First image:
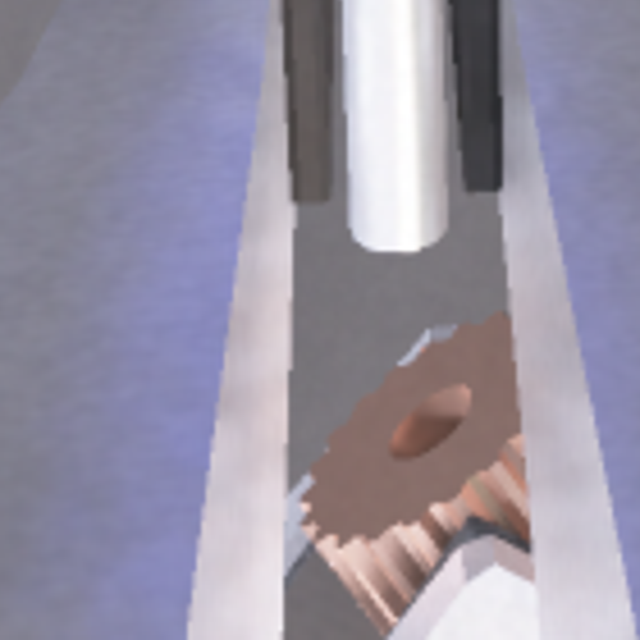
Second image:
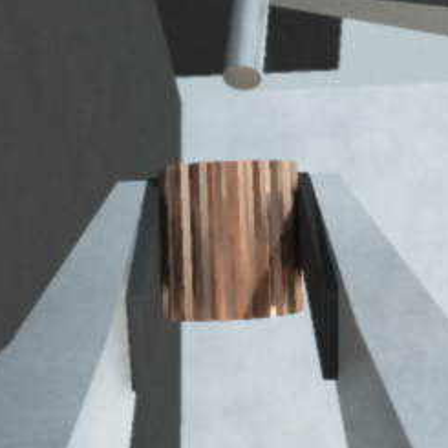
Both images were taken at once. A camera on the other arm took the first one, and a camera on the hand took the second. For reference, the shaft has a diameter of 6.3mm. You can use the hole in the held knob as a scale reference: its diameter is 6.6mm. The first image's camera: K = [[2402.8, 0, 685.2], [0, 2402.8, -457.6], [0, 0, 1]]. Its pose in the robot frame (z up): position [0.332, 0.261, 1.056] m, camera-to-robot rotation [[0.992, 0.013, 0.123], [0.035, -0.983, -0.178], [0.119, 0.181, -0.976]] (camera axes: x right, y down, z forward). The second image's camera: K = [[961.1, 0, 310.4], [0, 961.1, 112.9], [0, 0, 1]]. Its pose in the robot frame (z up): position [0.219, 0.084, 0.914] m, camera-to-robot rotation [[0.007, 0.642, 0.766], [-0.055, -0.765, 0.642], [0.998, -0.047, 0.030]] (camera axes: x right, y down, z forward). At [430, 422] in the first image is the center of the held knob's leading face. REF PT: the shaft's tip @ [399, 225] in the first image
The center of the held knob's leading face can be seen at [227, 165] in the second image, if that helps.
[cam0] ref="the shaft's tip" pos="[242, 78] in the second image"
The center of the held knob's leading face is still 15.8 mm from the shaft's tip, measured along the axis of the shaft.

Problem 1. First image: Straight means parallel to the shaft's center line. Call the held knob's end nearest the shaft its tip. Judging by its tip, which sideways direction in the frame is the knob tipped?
Left
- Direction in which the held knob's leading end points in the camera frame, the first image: [-0.52, -0.82, -0.22]
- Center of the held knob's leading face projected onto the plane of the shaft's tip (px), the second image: [236, 84]
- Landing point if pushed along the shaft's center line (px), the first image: [424, 215]
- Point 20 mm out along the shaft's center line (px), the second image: [231, 182]
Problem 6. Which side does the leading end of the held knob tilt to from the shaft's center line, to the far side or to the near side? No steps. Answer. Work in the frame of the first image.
Far side
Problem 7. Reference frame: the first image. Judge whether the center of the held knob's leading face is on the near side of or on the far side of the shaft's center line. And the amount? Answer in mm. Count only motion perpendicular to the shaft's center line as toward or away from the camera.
Far side, 1 mm
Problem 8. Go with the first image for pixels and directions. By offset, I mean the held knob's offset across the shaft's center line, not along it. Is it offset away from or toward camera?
Away
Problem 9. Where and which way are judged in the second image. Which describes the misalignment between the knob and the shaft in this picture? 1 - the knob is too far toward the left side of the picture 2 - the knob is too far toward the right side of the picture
1
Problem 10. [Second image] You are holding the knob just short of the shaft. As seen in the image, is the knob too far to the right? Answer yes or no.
No
